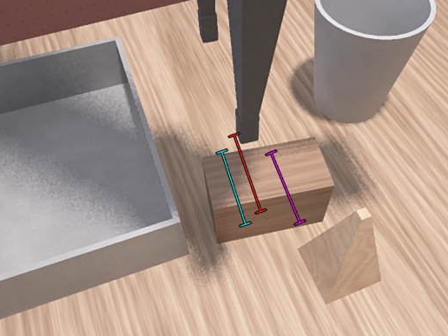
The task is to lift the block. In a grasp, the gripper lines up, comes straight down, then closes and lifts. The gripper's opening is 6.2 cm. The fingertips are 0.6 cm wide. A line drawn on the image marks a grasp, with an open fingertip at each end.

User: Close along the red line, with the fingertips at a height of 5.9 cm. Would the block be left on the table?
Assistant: Yes.
